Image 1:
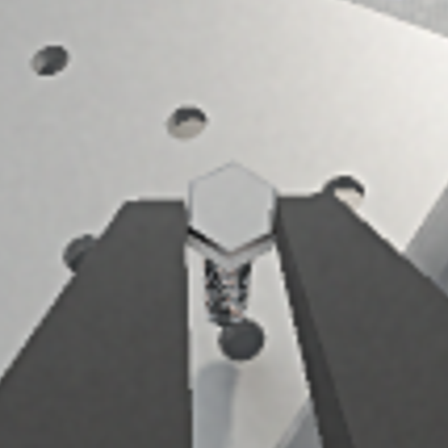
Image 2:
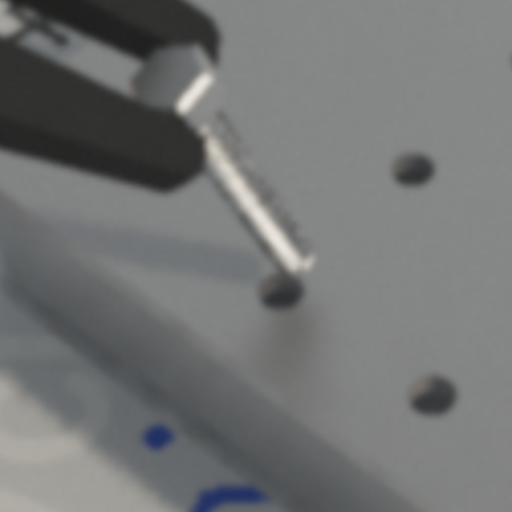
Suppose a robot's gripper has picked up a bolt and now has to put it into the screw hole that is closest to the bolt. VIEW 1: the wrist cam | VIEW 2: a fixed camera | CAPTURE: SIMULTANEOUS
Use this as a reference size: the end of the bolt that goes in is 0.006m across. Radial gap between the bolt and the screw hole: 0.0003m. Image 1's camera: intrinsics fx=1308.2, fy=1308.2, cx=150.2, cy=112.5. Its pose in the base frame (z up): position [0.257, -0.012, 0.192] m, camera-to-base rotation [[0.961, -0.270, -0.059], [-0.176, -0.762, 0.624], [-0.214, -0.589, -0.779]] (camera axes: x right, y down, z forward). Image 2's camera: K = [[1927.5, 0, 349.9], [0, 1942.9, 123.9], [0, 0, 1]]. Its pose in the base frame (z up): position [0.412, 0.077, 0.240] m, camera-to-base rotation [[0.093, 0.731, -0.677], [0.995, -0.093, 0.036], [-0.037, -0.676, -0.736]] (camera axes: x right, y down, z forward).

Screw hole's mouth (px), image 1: [241, 339]
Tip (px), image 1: [225, 307]
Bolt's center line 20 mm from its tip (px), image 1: [227, 268]
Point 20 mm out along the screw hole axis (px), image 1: [216, 267]
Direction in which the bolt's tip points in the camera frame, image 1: [0.04, 0.37, 0.93]
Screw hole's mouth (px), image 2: [280, 291]
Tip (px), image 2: [293, 257]
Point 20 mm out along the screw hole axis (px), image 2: [270, 195]
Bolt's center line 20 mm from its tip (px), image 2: [241, 182]
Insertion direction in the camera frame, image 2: [0.04, 0.68, 0.74]
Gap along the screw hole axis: 5.9 mm
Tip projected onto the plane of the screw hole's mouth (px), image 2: [296, 284]
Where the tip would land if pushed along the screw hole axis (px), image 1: [232, 327]

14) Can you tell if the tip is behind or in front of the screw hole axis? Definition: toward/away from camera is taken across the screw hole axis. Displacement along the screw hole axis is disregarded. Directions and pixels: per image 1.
Behind

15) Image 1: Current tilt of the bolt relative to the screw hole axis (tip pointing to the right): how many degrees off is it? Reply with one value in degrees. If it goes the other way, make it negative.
-5

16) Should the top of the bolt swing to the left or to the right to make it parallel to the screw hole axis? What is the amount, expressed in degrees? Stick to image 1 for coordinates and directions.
5° left

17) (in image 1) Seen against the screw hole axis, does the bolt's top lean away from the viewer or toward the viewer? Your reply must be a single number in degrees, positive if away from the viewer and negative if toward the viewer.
-17

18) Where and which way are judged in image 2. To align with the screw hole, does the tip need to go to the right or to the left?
Left

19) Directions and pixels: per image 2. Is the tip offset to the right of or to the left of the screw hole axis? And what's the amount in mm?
2.2 mm right
